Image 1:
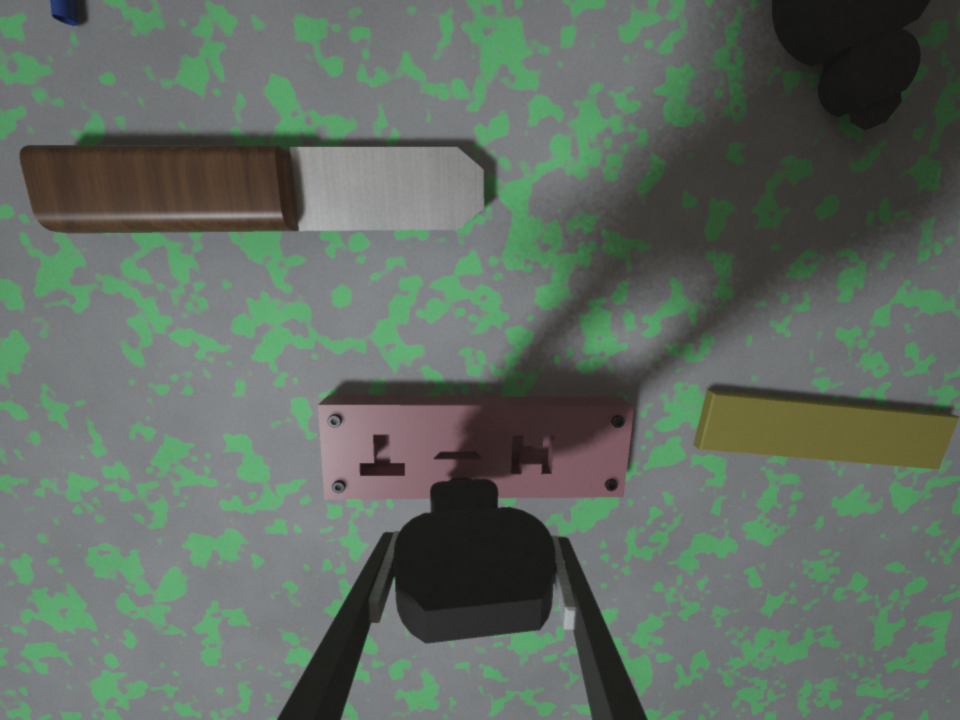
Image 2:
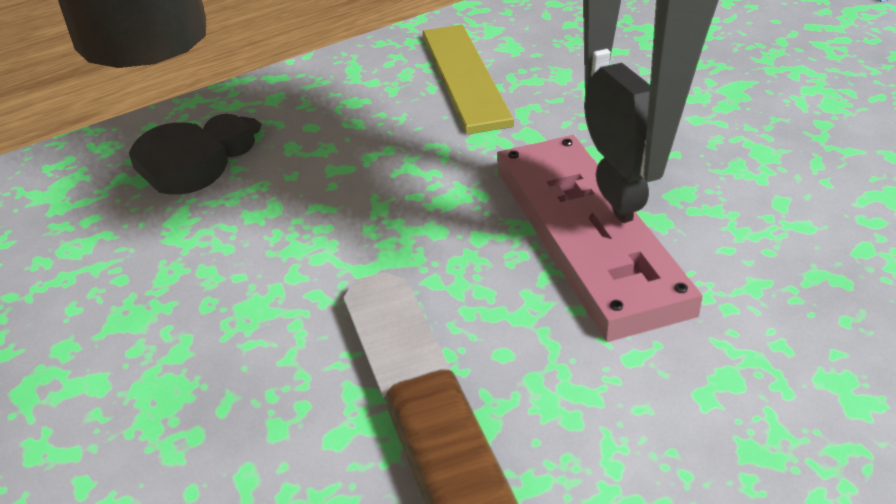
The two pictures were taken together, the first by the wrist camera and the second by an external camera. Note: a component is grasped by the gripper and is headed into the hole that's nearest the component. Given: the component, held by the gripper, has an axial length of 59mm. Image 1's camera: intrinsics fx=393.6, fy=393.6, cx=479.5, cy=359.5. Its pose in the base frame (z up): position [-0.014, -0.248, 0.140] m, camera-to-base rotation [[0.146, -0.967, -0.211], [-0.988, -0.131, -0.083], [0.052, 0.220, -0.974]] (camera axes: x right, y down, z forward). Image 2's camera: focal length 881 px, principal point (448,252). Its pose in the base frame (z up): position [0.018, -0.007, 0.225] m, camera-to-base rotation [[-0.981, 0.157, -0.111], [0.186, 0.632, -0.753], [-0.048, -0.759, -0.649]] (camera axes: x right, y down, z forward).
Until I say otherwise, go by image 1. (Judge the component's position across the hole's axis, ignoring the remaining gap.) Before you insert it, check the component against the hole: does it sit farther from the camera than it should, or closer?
Farther
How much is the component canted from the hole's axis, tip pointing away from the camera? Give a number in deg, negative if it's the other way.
-1
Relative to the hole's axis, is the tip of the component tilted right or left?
Left
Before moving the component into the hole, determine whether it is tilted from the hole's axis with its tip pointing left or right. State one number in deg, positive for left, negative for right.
5
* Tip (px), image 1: (459,479)
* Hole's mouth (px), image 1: (458,455)
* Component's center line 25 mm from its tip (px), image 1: (467,523)
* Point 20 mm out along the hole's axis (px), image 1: (457,485)
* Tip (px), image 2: (619,219)
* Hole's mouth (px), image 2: (598,226)
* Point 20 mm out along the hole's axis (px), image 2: (602,184)
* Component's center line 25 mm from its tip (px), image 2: (622,162)
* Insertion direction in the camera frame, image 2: [0.05, 0.76, 0.65]
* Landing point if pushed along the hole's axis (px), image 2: (619,219)
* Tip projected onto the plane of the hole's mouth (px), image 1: (459,478)
